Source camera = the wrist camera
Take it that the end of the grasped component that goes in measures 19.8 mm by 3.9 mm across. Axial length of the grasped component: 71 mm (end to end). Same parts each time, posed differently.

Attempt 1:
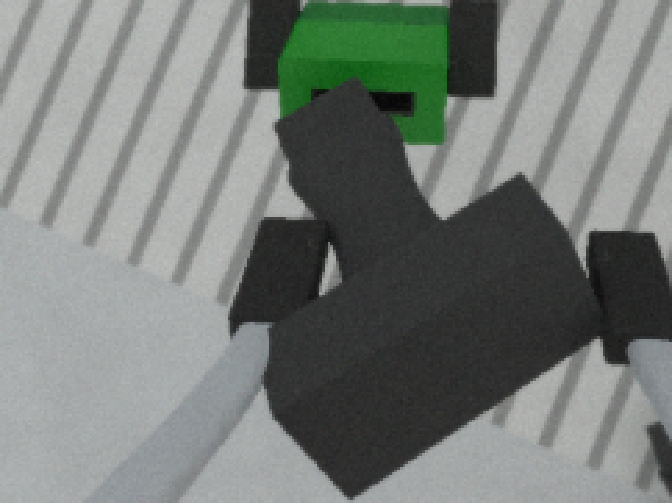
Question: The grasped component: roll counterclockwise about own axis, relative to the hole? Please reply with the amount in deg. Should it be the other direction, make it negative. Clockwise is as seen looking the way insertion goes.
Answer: 25
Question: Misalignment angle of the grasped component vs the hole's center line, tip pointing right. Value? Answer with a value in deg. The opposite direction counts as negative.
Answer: -24
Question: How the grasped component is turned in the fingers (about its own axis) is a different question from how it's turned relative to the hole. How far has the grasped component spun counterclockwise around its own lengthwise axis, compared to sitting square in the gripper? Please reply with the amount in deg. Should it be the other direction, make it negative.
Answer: 24
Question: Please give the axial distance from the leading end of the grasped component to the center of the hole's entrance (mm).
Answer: 3.8

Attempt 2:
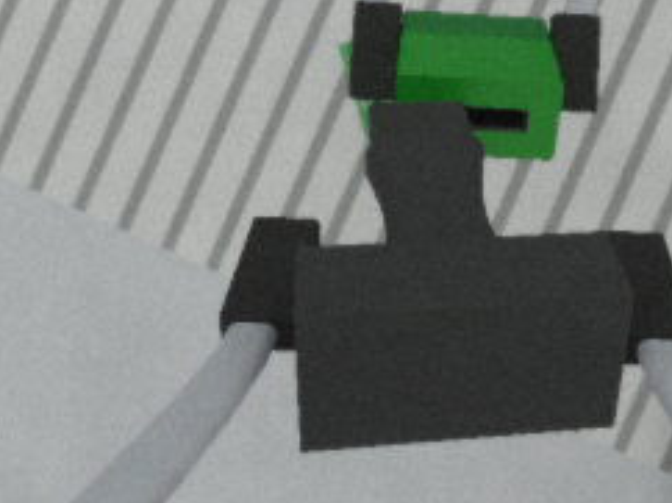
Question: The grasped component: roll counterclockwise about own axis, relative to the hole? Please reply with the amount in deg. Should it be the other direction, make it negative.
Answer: 2
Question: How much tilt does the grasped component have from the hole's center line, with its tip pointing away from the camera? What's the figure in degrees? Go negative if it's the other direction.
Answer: 0
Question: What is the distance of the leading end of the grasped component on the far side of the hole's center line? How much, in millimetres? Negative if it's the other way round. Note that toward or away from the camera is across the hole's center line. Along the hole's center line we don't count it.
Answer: -3.1
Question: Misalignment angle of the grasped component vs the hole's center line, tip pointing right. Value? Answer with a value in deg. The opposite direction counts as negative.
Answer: -7
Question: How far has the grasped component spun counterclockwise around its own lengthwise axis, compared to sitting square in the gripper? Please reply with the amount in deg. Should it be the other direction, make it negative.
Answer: 0
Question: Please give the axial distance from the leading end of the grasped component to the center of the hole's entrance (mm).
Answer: 1.3

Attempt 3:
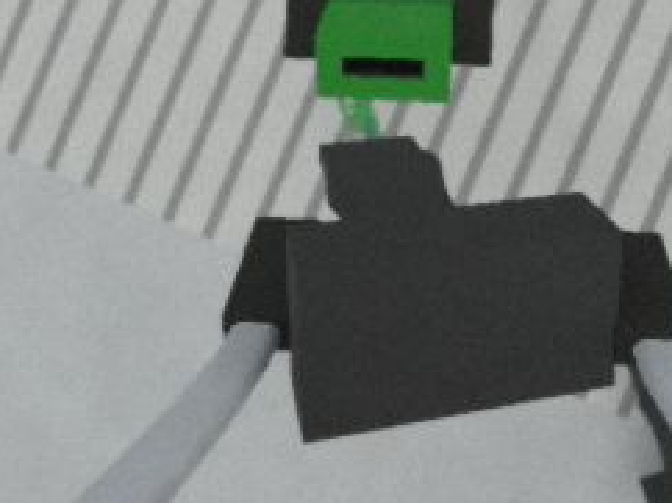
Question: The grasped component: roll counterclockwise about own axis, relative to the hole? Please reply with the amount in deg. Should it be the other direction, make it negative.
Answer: 0
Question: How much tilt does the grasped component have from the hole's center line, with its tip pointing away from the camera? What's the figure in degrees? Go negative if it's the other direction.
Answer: 14
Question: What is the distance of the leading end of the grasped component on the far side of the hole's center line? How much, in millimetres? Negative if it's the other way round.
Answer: -2.9
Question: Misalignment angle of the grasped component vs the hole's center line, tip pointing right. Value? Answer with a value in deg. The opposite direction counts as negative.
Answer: -15
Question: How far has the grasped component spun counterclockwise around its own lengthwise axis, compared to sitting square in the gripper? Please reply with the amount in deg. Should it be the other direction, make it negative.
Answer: 2
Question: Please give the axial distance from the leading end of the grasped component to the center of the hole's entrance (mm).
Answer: 43.1

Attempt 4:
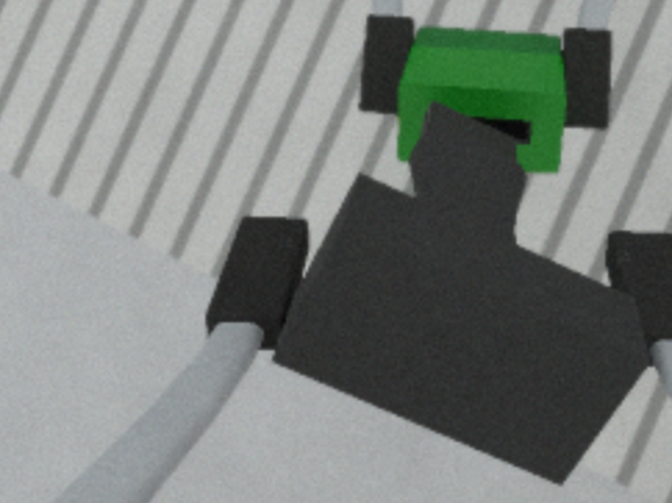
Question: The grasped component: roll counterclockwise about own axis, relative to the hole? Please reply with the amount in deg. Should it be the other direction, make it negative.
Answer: -24
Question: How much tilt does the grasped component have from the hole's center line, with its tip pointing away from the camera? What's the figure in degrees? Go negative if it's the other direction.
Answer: 2
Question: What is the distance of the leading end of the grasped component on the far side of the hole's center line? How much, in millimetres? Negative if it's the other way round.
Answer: -0.7
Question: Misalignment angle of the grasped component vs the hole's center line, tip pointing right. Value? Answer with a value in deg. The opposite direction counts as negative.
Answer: -2
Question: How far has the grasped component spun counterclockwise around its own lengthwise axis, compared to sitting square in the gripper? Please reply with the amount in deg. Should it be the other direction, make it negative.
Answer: -24
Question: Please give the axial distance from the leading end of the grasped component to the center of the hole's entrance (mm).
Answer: 0.4

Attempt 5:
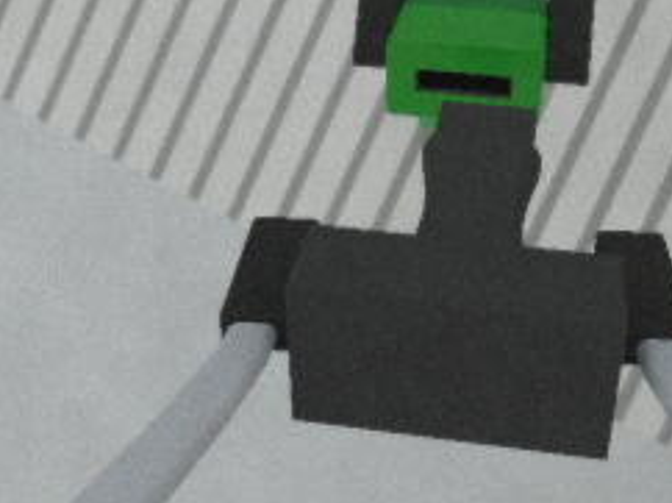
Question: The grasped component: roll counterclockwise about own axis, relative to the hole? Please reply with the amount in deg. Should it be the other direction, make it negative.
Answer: 0
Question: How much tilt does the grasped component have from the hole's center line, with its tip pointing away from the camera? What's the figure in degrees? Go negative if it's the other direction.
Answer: 0
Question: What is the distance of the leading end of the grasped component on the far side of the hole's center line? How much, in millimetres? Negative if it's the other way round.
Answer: -1.6
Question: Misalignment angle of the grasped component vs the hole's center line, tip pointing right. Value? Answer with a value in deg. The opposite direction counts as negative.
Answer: 0
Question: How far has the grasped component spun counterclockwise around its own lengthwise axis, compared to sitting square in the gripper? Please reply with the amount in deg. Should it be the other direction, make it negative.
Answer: 0
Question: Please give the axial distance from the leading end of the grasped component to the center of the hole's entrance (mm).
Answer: 12.6

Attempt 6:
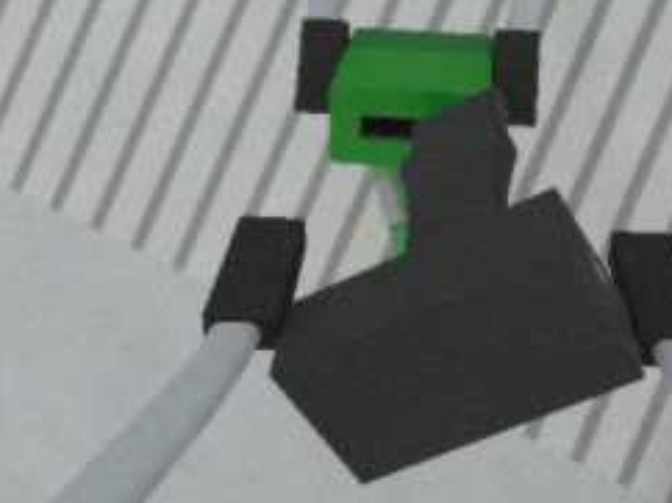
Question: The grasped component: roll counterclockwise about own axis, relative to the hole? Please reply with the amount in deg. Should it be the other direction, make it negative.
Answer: 31
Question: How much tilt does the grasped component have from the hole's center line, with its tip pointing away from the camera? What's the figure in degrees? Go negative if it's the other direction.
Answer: -2
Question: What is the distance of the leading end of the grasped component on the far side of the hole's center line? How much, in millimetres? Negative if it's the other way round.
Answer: -9.0
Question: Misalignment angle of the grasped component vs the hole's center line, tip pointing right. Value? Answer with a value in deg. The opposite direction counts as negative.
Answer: -3
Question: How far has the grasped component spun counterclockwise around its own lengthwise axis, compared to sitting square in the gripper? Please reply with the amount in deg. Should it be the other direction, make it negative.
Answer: 31
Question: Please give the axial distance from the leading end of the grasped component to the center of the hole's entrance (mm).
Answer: 4.2
